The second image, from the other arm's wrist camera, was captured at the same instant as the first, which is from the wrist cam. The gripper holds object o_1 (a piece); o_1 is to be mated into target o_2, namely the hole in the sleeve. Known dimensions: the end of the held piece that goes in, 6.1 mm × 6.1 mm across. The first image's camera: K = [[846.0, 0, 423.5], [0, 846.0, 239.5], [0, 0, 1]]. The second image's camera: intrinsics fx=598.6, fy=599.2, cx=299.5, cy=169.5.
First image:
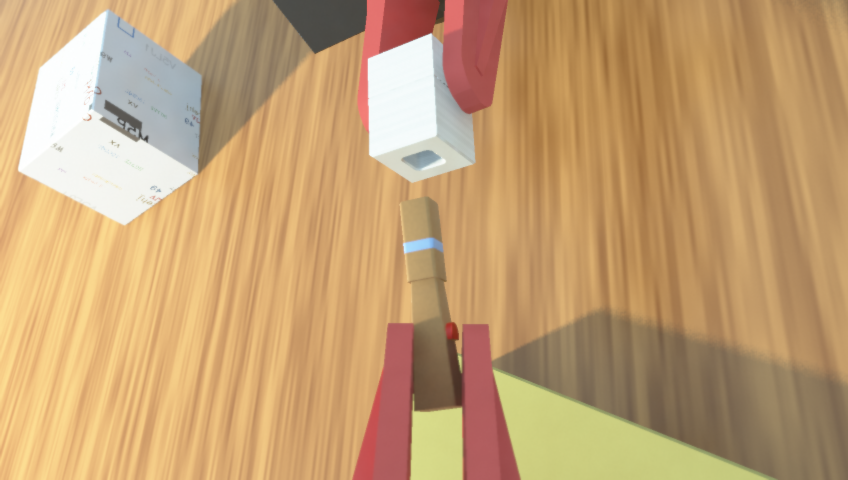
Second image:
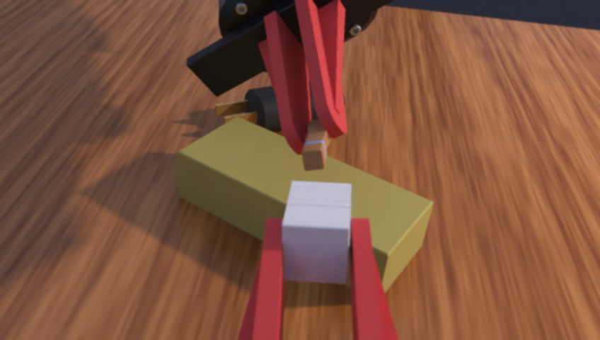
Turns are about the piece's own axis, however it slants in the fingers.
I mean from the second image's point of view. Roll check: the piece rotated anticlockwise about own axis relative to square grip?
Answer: no
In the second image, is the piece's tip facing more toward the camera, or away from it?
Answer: toward
